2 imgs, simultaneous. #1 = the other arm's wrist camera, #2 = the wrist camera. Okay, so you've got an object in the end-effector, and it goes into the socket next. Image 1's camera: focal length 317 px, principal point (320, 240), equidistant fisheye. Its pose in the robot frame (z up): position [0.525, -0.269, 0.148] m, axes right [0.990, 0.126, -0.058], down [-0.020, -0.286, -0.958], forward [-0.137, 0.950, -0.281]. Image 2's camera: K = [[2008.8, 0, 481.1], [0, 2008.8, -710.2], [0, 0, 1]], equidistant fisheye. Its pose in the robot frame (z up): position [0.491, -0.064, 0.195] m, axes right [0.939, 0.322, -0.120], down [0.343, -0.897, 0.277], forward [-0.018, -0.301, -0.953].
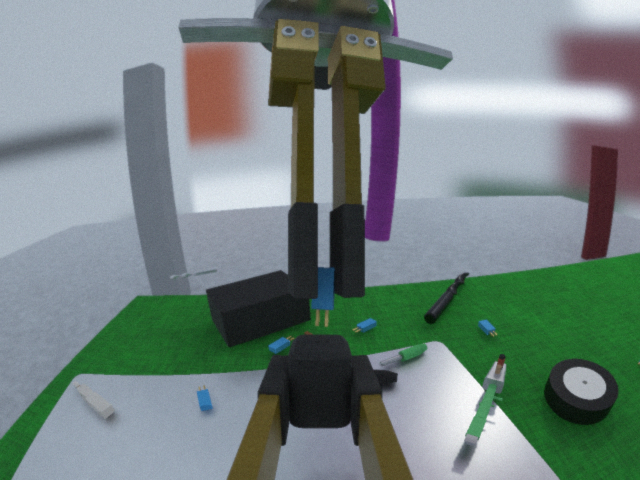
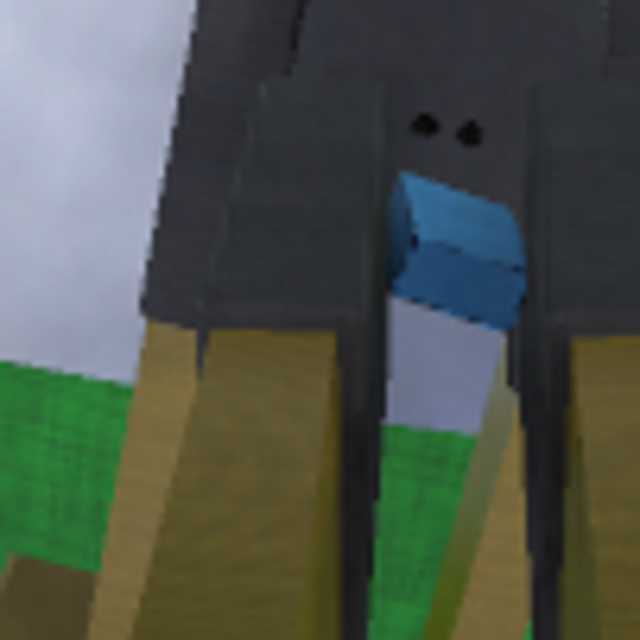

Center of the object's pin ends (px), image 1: (321, 326)
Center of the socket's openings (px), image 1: (322, 341)
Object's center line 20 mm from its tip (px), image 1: (324, 274)
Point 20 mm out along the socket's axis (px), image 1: (322, 292)
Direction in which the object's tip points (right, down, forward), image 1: [-0.06, 0.98, -0.21]
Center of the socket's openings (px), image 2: (447, 131)
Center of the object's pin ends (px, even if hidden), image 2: (436, 193)
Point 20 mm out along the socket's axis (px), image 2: (444, 241)
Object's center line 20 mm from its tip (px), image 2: (459, 273)
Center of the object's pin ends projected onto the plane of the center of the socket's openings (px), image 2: (437, 157)
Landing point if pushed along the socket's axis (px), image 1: (321, 343)
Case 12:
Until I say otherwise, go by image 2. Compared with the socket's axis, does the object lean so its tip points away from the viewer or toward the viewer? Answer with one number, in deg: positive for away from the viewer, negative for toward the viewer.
9
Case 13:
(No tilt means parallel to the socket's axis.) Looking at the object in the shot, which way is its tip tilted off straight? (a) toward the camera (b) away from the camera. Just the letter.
b
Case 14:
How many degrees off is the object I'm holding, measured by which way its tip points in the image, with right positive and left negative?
-5°
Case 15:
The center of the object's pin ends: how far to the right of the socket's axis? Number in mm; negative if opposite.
-1
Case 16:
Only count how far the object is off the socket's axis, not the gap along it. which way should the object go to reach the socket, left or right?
right
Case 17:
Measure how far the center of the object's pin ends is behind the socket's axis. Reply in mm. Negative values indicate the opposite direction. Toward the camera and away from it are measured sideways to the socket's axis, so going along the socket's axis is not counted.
2
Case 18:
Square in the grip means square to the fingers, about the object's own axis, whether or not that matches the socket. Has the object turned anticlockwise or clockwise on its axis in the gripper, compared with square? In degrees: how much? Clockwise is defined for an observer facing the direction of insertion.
Clockwise, 20°
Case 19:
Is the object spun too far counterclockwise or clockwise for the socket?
Clockwise
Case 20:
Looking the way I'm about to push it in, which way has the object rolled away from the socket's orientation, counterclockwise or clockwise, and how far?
Clockwise, 10°.
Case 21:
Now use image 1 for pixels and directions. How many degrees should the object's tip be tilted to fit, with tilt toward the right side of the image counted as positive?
3°
